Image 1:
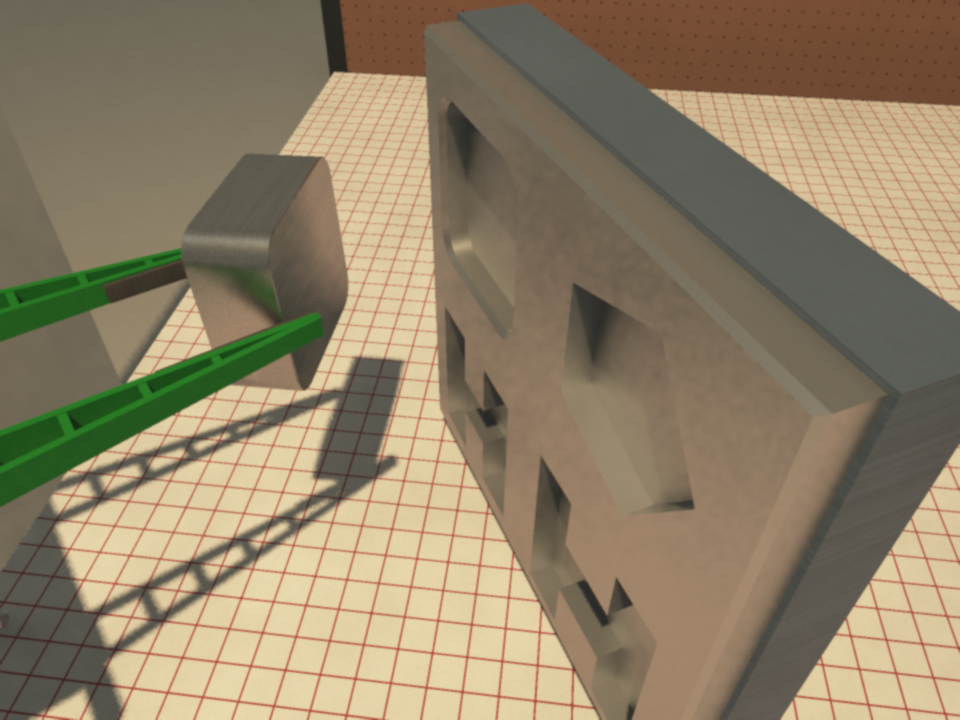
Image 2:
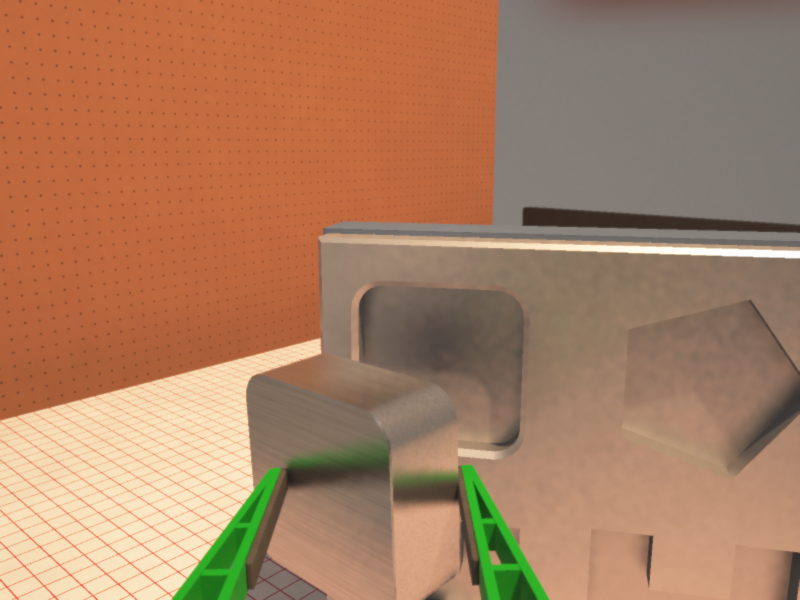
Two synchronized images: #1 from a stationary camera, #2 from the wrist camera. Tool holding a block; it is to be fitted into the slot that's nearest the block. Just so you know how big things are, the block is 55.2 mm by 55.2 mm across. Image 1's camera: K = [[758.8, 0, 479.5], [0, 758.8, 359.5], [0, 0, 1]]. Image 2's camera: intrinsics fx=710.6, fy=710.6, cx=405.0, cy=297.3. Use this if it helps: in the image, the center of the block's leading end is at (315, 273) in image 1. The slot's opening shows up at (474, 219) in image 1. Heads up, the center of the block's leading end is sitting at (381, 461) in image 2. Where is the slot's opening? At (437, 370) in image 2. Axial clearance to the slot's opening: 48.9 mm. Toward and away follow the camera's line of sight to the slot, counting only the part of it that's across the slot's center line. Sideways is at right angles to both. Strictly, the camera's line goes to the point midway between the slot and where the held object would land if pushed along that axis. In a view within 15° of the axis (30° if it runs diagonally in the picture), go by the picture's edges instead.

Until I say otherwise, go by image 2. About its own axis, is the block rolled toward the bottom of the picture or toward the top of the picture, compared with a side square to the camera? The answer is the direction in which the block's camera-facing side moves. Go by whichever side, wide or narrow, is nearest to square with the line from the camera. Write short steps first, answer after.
Across its leading end, its midline runs from (377, 366) to (384, 550)
Square to the camera, that would run from (339, 371) to (425, 556)
So it's rolled about 34° toward the bottom of the picture
Answer: down
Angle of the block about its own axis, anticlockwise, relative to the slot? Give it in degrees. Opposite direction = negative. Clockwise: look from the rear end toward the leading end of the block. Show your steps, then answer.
Across its leading end, its midline runs from (377, 366) to (384, 550)
Matched to the slot, that would run from (379, 366) to (383, 550)
So it's rolled about 1° anticlockwise
Answer: 1
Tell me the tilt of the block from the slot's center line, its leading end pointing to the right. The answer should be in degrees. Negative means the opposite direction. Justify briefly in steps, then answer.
Leading end at (381, 461)
20 mm back along its center line: (326, 488)
If it were straight, that would be at (360, 495)
The difference has a component of 33.8 px to the left
At about 3.97 px/mm, that's 33.8 / 3.97 = 8.5 mm
Its rear end leans asin(8.5 / 20) = 25° that way, so its leading end points to the right
Answer: 25
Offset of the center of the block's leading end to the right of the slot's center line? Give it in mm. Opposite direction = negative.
-0.5
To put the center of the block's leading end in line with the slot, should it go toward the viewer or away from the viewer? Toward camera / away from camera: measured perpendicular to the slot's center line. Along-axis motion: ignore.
toward
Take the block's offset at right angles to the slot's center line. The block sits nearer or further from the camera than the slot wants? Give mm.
Further, 13.1 mm.
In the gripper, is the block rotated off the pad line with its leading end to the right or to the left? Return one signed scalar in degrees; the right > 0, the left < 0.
43
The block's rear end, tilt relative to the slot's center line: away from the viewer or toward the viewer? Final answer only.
away
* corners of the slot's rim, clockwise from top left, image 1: (439, 93), (516, 179), (509, 345), (444, 248)
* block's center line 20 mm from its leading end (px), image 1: (251, 269)
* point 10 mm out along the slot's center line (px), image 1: (443, 226)
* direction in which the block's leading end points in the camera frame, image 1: [0.99, 0.07, -0.12]
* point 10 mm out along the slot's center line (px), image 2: (431, 380)
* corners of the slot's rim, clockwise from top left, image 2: (356, 285), (524, 292), (518, 456), (358, 441)
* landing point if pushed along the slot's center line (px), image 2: (417, 400)
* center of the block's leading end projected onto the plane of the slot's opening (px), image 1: (466, 239)
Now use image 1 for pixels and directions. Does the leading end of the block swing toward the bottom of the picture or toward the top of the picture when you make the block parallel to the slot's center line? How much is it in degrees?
up, 15 degrees
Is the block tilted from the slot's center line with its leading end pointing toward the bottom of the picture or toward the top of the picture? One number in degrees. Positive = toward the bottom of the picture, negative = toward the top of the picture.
15
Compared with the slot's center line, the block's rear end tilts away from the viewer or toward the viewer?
away
